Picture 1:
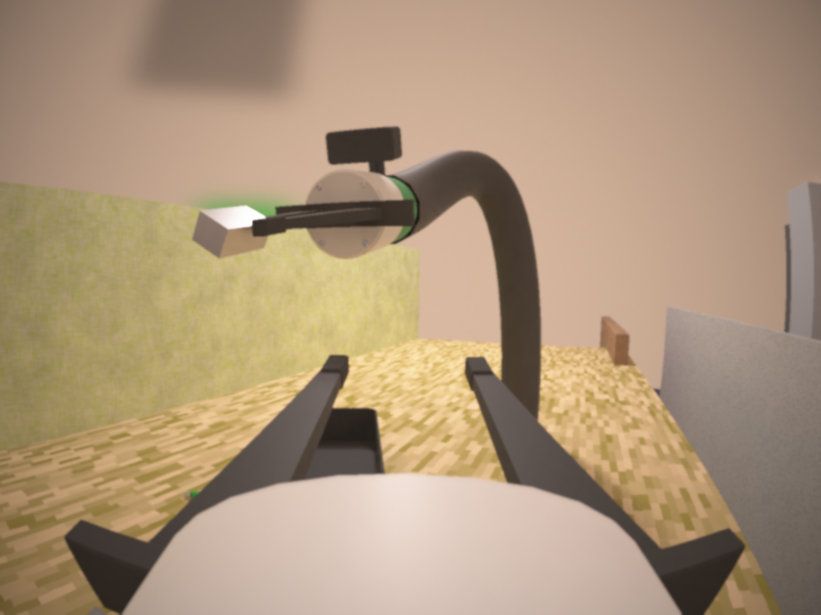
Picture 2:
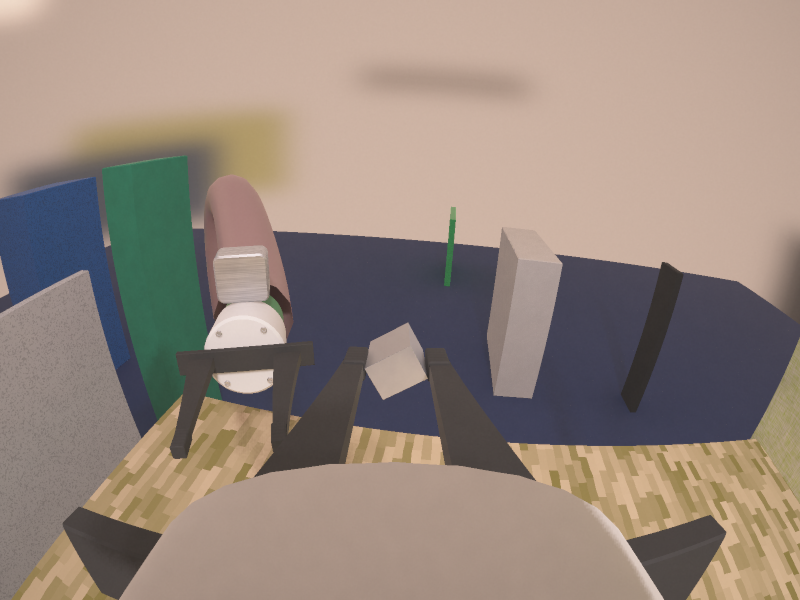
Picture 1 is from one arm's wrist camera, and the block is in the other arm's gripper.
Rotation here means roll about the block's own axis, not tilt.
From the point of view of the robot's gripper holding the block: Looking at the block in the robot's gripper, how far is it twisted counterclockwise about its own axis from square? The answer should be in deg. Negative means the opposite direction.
+29
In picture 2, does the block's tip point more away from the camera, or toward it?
away
